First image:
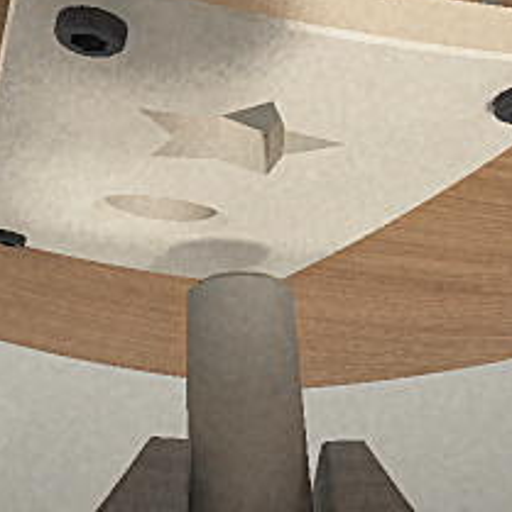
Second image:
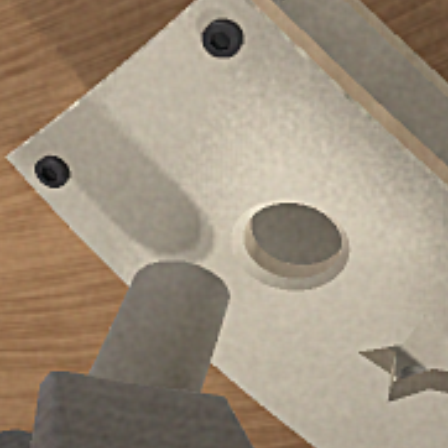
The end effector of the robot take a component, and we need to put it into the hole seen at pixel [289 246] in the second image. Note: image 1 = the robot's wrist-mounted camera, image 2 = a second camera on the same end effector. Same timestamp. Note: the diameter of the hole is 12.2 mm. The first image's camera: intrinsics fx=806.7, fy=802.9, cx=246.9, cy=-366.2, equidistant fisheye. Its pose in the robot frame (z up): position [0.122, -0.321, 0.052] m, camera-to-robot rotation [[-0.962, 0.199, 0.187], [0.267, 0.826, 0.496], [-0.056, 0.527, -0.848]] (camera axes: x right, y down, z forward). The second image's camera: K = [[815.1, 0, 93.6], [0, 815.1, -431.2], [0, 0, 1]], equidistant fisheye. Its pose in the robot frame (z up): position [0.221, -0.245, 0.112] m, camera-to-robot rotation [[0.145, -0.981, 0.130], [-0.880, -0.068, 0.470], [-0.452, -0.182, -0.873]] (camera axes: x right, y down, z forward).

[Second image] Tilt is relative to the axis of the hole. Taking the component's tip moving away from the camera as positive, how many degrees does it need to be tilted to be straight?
7°
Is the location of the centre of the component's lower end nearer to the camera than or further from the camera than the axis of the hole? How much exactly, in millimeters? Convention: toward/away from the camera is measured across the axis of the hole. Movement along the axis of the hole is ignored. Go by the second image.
8.0 mm further
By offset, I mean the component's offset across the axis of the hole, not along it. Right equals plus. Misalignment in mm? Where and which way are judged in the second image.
-8.7 mm
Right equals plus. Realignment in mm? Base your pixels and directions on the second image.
8.7 mm
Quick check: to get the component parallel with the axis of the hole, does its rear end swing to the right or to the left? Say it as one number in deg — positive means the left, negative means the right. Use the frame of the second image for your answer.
11
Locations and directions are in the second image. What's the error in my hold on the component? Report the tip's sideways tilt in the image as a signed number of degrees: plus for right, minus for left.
-11°
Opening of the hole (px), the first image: [160, 215]
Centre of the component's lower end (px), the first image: [238, 287]
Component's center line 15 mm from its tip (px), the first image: [244, 404]
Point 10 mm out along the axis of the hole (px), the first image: [149, 299]
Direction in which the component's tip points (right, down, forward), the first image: [-0.04, -0.35, 0.94]
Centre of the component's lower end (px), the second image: [182, 285]
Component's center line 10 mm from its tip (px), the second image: [160, 344]
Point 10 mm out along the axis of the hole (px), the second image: [265, 292]
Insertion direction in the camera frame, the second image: [0.45, 0.18, 0.87]
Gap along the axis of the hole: 6.2 mm
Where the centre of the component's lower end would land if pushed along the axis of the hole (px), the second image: [200, 260]
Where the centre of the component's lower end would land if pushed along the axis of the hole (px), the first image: [242, 239]
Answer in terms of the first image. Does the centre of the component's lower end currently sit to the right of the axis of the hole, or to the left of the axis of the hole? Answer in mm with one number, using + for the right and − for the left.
9.3
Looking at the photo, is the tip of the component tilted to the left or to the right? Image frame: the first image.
To the left.
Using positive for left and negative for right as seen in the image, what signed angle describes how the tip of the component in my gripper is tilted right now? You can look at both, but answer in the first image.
5°
